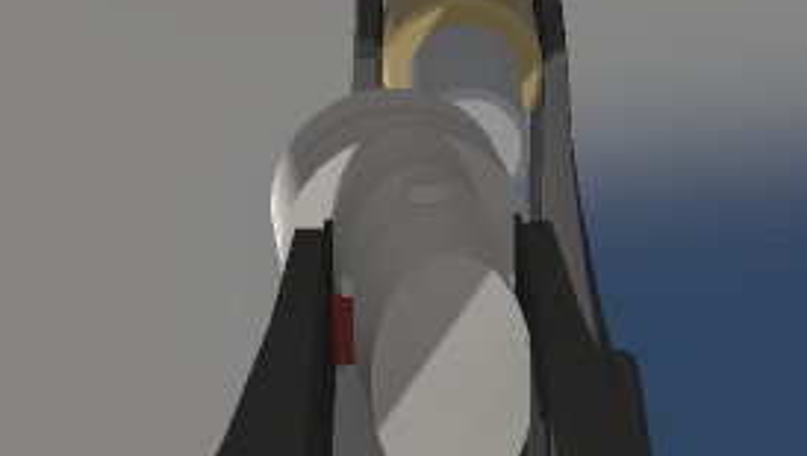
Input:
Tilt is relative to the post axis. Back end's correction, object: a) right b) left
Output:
b
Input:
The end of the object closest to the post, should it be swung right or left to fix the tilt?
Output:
It should be swung right.
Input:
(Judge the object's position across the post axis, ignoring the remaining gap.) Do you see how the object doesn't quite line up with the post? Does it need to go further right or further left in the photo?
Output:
It needs to go further right.
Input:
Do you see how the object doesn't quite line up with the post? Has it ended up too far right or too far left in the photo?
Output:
It's ended up too far left.
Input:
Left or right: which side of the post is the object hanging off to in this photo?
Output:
left
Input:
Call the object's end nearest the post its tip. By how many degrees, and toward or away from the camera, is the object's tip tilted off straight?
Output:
3 degrees, away from the camera.
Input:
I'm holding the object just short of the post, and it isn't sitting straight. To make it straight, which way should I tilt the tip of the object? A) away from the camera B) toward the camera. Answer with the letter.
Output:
B
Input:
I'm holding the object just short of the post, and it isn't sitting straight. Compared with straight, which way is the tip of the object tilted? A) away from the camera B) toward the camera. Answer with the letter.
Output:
A
